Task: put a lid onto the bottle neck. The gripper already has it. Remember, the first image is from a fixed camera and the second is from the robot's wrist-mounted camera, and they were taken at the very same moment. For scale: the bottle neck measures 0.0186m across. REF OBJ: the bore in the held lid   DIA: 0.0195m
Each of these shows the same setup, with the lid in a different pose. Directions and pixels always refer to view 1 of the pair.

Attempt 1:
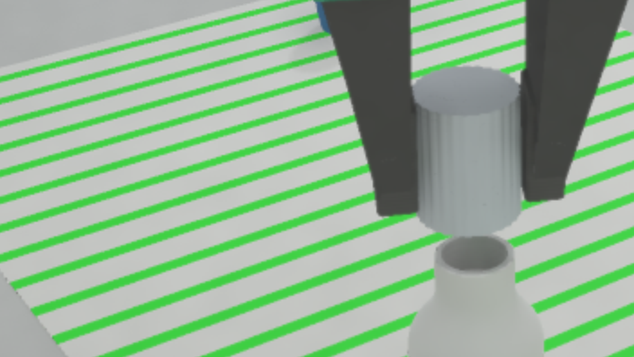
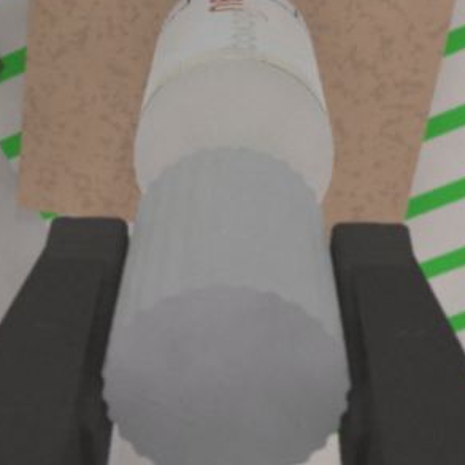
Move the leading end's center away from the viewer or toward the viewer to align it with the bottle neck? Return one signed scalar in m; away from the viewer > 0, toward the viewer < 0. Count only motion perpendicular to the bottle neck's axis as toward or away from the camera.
-0.005
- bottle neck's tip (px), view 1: (474, 253)
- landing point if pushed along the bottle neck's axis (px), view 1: (469, 241)

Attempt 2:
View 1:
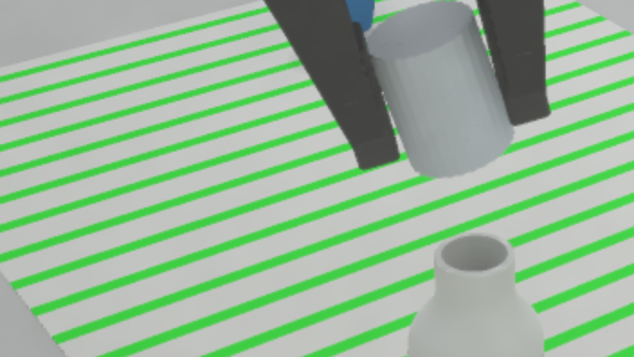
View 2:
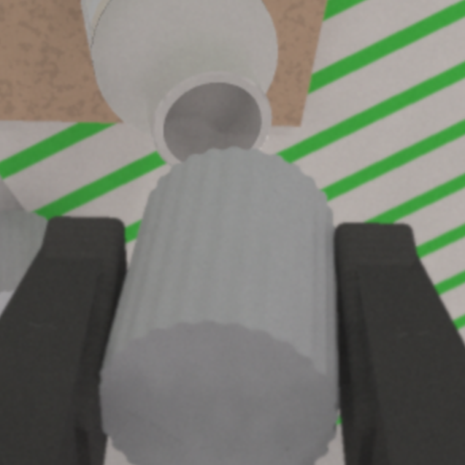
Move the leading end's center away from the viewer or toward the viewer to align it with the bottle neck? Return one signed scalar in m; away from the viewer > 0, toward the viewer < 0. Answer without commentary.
-0.001
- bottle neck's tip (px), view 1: (474, 253)
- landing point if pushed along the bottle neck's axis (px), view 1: (464, 250)

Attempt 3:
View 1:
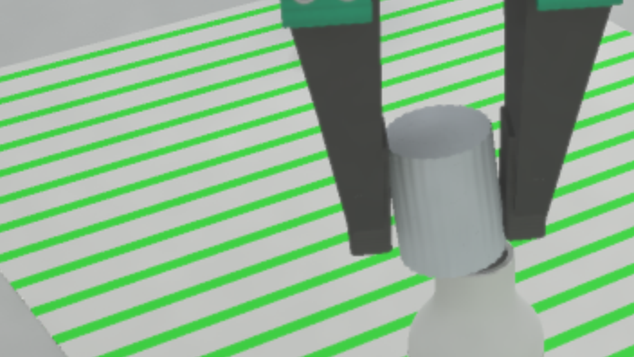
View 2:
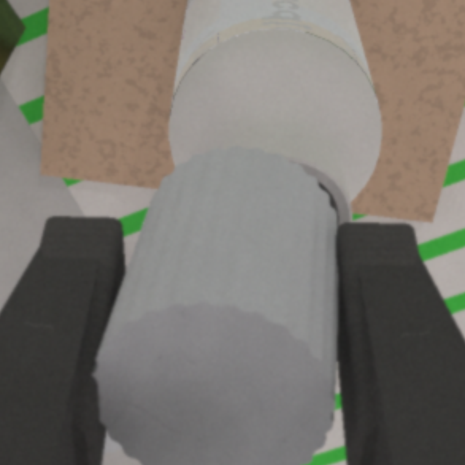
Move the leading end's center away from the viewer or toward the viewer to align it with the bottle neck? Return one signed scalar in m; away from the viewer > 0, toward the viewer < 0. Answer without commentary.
+0.001
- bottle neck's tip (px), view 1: (474, 253)
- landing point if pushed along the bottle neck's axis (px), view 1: (453, 255)

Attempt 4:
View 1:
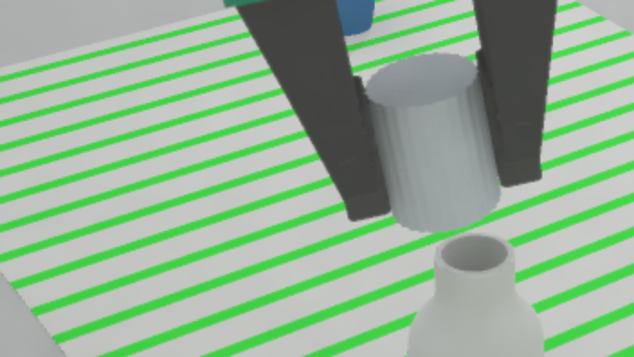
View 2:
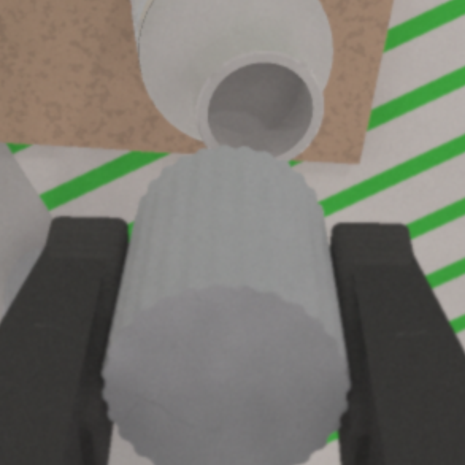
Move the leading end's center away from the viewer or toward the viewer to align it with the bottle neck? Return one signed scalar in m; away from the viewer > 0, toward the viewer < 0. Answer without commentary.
+0.009
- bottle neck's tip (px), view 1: (474, 253)
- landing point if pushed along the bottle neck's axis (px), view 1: (448, 275)

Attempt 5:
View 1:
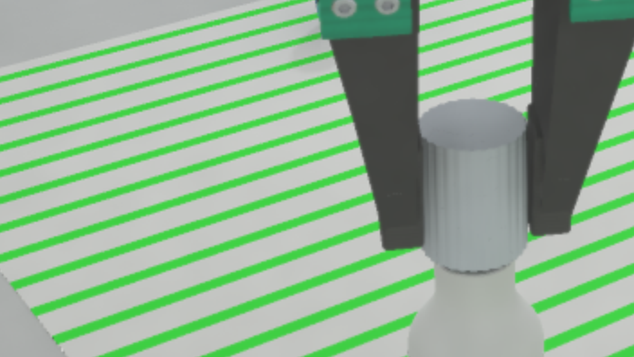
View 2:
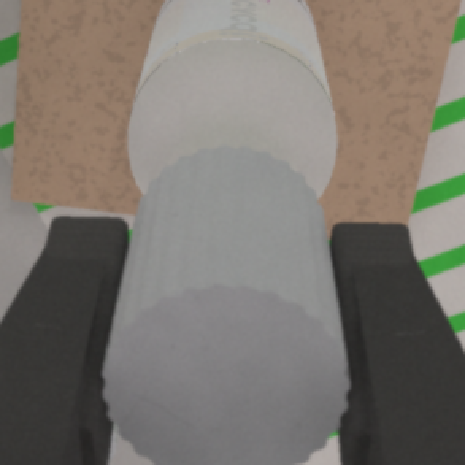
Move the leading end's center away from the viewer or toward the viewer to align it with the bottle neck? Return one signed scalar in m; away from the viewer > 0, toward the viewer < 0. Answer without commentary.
0.000
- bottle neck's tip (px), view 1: (474, 253)
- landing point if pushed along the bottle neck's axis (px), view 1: (474, 253)
